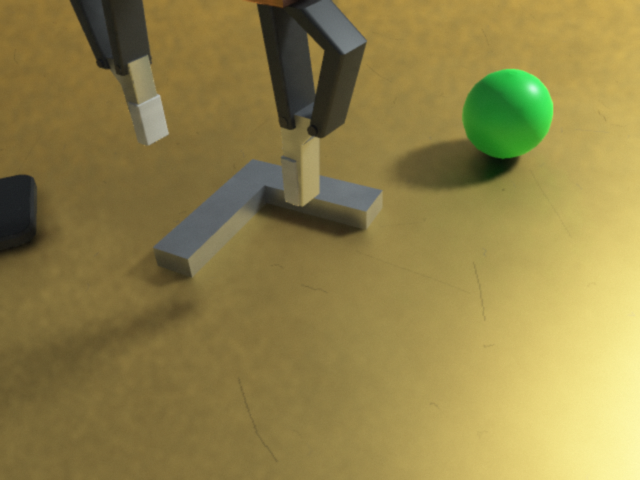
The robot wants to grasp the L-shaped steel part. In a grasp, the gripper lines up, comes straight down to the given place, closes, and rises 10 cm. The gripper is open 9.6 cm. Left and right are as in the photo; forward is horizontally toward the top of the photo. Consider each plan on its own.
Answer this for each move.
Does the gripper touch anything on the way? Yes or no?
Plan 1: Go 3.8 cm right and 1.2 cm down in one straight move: No
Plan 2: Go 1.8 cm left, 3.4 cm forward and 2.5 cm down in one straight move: No
